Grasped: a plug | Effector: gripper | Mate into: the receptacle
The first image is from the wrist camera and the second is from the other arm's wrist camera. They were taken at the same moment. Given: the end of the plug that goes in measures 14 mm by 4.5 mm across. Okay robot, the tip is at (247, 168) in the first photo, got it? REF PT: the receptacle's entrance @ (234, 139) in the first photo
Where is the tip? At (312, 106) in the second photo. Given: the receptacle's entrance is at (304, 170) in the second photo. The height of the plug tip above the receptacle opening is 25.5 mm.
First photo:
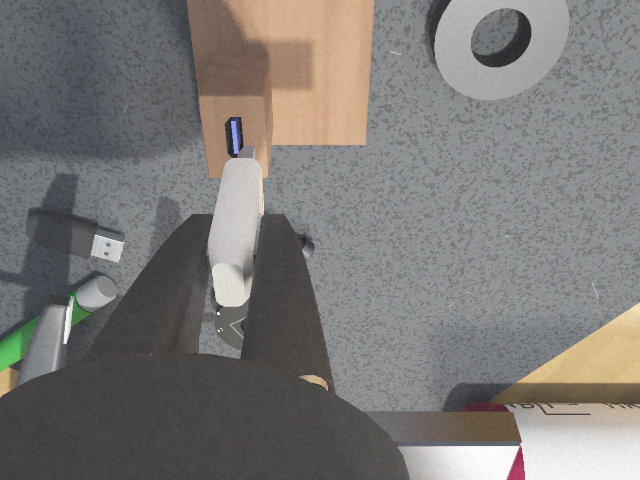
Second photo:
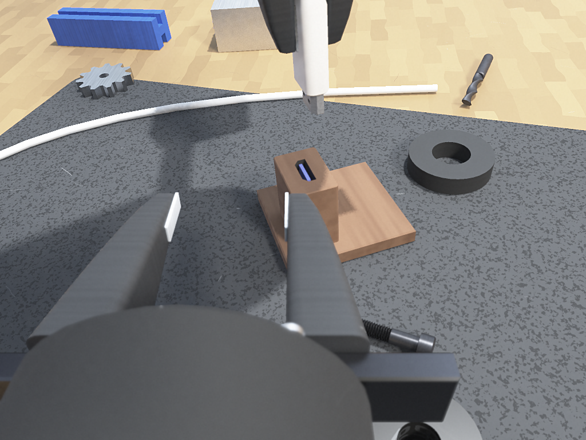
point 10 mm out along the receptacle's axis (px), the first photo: (231, 155)
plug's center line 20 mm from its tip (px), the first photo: (240, 213)
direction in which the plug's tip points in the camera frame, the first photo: [0.00, -0.63, 0.77]
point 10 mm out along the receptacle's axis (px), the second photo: (303, 150)
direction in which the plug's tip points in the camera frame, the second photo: [0.08, 0.72, 0.69]
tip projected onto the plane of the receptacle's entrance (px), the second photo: (315, 159)
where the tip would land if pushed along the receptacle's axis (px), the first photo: (255, 123)

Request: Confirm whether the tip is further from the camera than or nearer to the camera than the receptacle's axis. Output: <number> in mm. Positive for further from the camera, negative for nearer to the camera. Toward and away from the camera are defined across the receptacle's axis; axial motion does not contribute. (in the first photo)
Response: -6.7

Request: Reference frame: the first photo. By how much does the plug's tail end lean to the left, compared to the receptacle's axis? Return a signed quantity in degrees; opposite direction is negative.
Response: 0

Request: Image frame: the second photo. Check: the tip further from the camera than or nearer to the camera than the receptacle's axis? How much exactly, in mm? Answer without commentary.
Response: 7.0 mm further
